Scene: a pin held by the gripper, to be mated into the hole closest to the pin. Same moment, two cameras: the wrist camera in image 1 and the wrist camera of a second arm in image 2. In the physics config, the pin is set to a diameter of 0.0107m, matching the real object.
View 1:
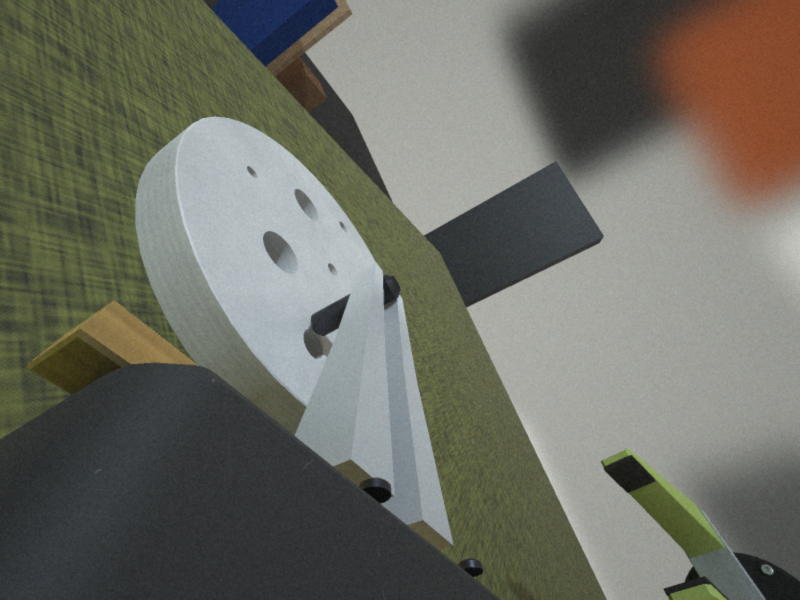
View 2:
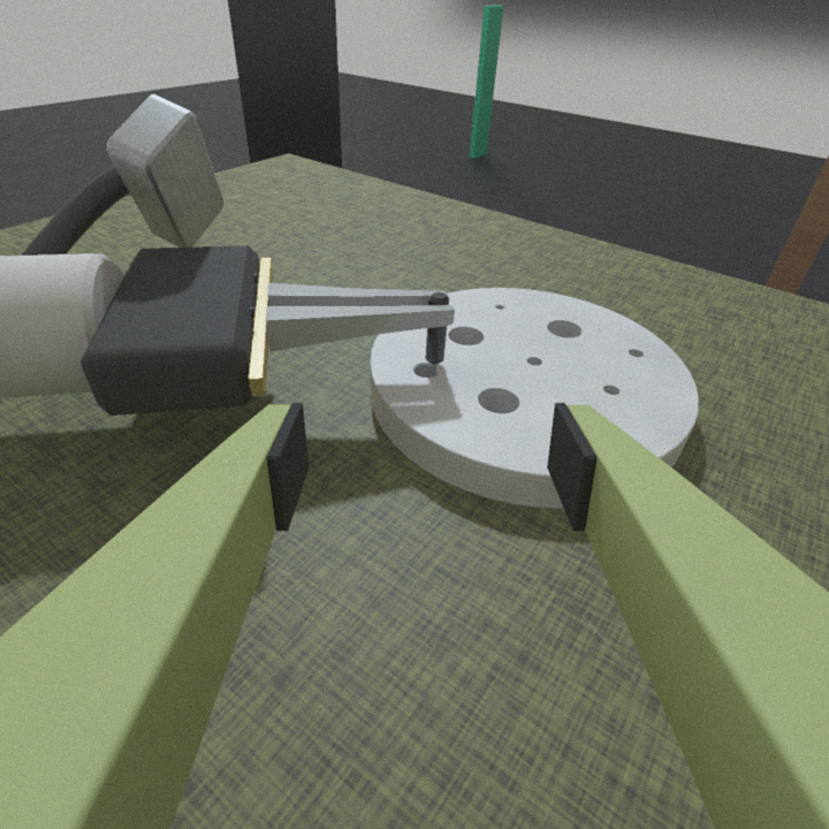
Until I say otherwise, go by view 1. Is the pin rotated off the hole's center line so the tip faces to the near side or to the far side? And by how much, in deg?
0.0 degrees
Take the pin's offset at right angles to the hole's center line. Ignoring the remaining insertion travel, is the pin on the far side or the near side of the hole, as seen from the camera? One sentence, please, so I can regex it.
It is on the far side.
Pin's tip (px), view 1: [315, 326]
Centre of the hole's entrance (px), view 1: [315, 344]
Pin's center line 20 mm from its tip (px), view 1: [354, 305]
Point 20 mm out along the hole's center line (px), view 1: [354, 324]
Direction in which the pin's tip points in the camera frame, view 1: [-0.86, 0.44, 0.26]
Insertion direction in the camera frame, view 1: [-0.86, 0.44, 0.26]
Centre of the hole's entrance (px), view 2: [425, 370]
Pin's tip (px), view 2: [434, 361]
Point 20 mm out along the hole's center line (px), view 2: [427, 338]
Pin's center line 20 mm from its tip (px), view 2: [436, 329]
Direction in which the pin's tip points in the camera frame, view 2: [-0.04, 0.77, 0.64]
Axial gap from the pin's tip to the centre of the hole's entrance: 2.5 mm
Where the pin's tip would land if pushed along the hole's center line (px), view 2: [434, 364]
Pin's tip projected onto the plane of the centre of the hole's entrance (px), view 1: [310, 329]
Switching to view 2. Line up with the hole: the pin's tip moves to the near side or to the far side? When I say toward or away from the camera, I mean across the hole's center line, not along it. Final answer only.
Near side
